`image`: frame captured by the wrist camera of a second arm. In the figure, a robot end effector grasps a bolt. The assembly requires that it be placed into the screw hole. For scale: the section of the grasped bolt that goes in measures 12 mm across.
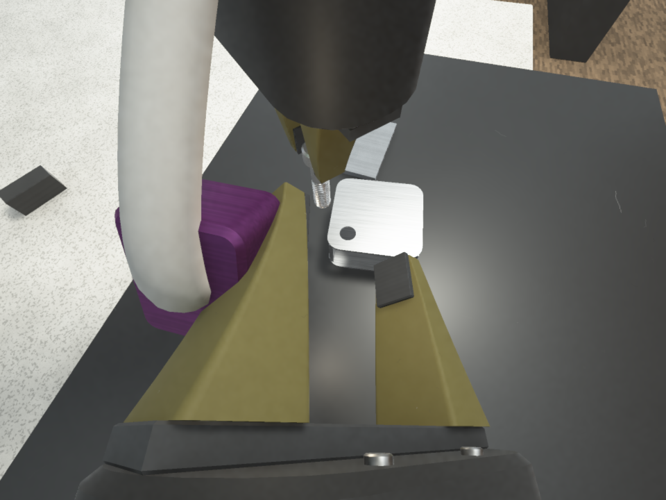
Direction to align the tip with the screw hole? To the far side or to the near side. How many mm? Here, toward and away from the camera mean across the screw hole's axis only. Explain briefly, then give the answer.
Tip at [322, 202], screw hole at [347, 233]
Gap along the axis ≈ 20.8 mm
Pushed straight in, it lands at [324, 218]
Its miss has a component of 16.1 px to the far side
Scale that way ≈ 1.09 px/mm
Offset = 16.1 / 1.09 = 14.8 mm
So: 14.8 mm to the near side

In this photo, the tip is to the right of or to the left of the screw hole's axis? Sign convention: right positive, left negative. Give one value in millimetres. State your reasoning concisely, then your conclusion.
Tip at [322, 202], screw hole at [347, 233]
Gap along the axis ≈ 20.8 mm
Pushed straight in, it lands at [324, 218]
Its miss has a component of 23.3 px left
Scale that way ≈ 1.29 px/mm
Offset = 23.3 / 1.29 = 18.1 mm
So: -18.1

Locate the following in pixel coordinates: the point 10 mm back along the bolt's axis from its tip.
[321, 193]

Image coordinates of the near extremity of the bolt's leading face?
[322, 208]

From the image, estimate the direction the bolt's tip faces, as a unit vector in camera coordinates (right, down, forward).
[0.03, 0.48, 0.88]

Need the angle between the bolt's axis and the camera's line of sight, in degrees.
38
